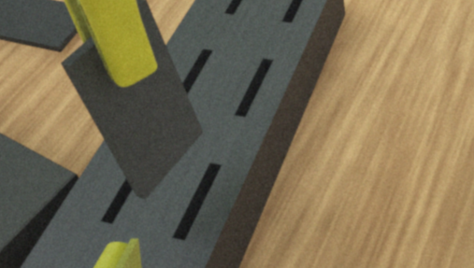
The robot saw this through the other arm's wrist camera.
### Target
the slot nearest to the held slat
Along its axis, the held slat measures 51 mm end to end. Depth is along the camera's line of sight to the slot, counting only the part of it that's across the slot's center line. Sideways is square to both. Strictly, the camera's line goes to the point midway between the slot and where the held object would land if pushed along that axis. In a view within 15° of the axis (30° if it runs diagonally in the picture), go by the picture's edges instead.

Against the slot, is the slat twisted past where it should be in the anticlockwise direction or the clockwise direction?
clockwise
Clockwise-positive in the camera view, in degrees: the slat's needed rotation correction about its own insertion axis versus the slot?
-11°
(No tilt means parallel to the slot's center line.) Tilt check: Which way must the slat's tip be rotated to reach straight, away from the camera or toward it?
The tip must be rotated 7° away from the camera.
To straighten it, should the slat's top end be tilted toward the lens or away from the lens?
Toward the lens, 7 degrees.
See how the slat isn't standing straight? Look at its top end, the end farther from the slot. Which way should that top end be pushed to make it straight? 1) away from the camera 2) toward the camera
2
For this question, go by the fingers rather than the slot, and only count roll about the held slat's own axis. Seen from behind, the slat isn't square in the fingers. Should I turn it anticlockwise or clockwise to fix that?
clockwise
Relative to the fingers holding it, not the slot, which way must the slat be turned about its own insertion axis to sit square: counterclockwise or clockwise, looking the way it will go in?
Clockwise
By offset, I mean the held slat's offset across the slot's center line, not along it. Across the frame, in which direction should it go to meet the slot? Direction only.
right
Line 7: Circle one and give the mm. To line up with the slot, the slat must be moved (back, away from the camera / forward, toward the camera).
Forward, toward the camera, 1.6 mm
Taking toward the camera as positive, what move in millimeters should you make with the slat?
1.6 mm
